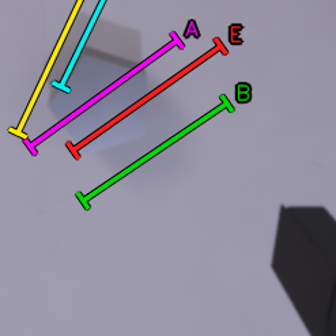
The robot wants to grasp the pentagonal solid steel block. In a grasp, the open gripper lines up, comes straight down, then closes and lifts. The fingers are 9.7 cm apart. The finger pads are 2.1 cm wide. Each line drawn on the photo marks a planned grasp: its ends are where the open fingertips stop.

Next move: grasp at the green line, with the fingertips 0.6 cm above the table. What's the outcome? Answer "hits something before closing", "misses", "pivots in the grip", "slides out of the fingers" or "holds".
misses
